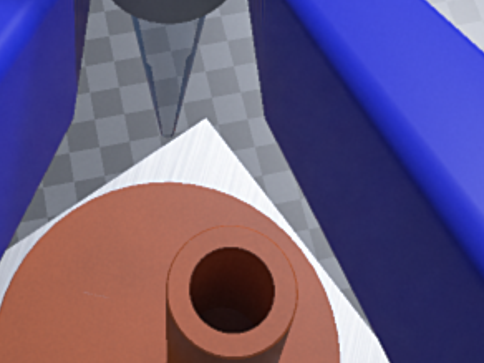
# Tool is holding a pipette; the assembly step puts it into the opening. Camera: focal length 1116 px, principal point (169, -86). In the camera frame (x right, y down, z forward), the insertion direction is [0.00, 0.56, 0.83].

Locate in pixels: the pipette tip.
(167, 131)
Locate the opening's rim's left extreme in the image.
(189, 285)
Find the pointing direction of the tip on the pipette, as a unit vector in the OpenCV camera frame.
[0.00, 0.56, 0.83]
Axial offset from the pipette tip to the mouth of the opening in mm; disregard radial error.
69.1 mm
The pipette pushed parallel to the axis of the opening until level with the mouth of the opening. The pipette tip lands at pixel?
(167, 283)
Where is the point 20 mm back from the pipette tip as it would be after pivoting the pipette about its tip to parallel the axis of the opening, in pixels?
(167, 62)
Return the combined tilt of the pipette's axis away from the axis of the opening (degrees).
0
